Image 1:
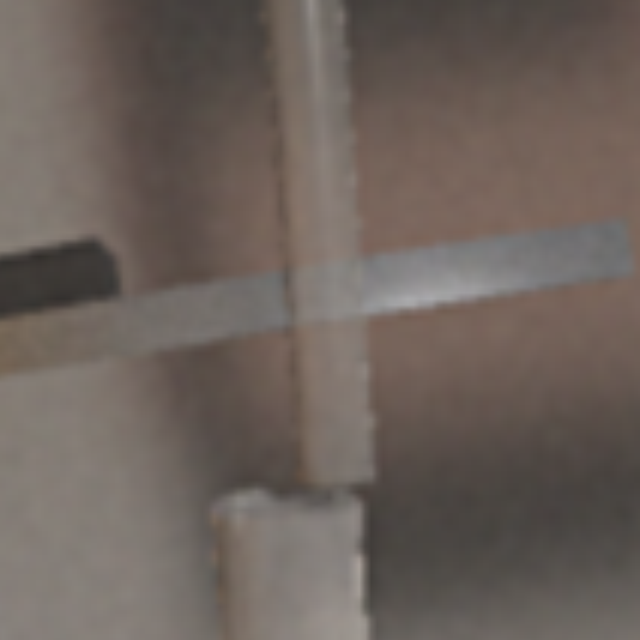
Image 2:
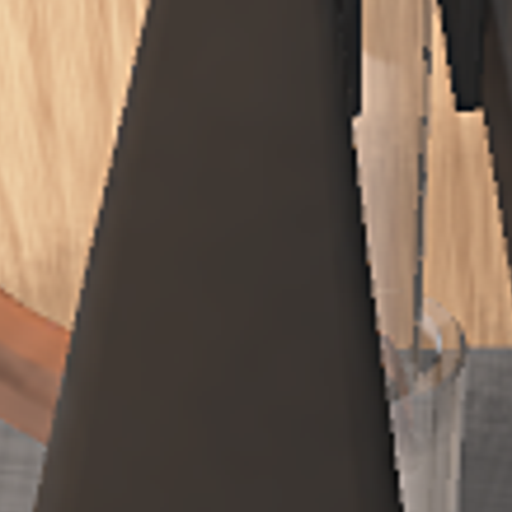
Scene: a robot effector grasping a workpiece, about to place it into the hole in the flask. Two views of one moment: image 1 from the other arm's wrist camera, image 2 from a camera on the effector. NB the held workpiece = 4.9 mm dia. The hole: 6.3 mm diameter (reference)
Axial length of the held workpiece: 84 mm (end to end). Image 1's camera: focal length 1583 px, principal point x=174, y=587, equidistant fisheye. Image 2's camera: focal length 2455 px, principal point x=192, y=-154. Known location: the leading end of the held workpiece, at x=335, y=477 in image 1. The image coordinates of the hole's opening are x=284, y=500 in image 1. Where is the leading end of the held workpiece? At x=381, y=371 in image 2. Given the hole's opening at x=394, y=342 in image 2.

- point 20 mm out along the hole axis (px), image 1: x=262, y=191
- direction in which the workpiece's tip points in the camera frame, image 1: [0.08, 0.96, 0.26]
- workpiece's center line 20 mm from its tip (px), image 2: x=385, y=174
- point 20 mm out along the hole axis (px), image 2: x=399, y=147
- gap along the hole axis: 1.5 mm
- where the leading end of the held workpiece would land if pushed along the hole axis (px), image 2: x=381, y=384
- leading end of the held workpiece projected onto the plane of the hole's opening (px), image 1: x=336, y=500

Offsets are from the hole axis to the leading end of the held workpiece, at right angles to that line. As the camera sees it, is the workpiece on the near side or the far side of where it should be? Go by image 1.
the near side

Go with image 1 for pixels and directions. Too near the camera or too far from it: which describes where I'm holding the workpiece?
Too near the camera.

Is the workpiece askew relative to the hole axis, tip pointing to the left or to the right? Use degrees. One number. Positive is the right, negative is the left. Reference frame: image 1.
0

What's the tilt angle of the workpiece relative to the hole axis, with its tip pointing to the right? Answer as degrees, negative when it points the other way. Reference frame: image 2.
0

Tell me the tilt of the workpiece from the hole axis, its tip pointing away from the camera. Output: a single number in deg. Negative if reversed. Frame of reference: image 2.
0
